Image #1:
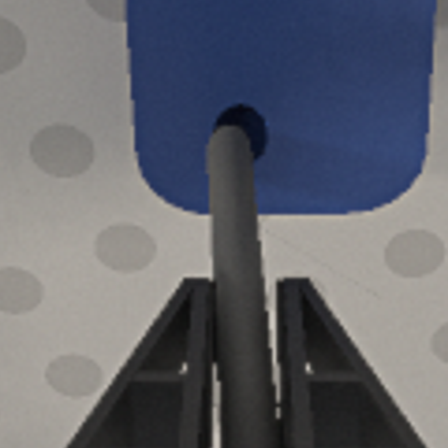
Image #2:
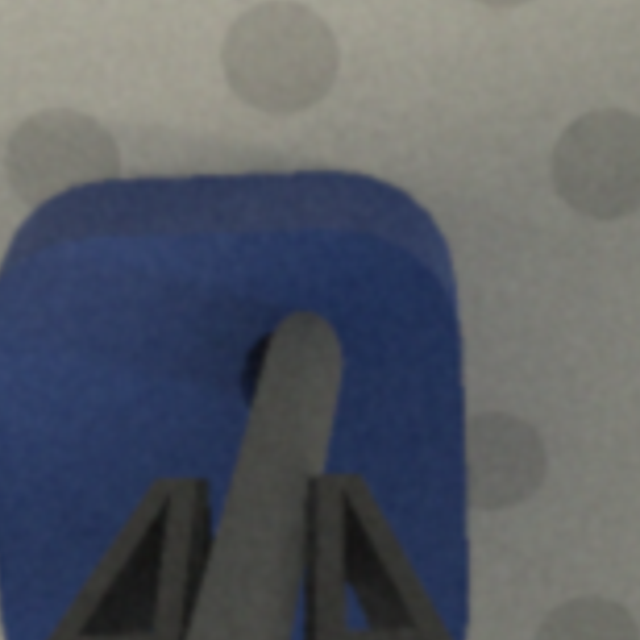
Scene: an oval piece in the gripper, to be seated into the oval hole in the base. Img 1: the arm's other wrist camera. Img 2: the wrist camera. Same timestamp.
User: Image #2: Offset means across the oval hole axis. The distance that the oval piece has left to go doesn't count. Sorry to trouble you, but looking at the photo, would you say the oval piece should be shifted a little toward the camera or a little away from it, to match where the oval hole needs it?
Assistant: away

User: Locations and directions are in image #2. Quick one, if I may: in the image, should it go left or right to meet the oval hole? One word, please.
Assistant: left

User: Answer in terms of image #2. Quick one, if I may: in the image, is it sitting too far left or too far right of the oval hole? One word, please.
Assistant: right

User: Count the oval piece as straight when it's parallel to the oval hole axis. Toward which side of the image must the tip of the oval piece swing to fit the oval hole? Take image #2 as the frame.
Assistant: Left
